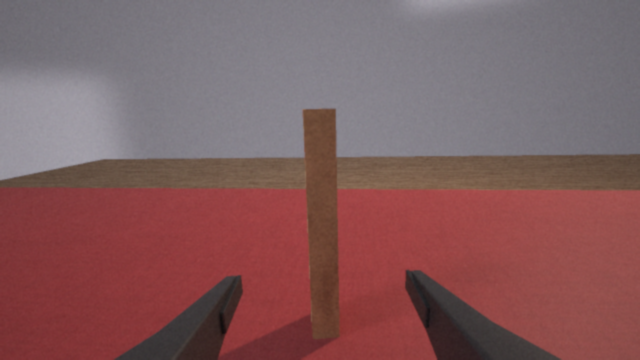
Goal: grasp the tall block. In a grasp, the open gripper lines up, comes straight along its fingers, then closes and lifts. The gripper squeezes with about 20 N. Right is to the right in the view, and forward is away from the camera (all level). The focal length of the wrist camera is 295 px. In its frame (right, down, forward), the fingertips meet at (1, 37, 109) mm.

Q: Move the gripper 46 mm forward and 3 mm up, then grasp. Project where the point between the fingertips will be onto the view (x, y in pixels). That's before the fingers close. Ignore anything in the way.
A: (322, 225)

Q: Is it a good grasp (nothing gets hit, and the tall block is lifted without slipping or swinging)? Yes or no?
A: Yes

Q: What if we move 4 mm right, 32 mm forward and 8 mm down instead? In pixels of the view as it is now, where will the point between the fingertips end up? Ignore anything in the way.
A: (331, 256)

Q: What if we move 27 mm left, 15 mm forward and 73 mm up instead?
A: (242, 79)

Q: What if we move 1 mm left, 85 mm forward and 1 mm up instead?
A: (320, 205)

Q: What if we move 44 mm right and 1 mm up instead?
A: (444, 275)

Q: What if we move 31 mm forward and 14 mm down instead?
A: (323, 270)

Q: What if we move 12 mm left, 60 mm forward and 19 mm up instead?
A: (300, 188)

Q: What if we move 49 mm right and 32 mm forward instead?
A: (427, 240)

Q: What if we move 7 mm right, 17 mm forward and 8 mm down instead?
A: (339, 273)
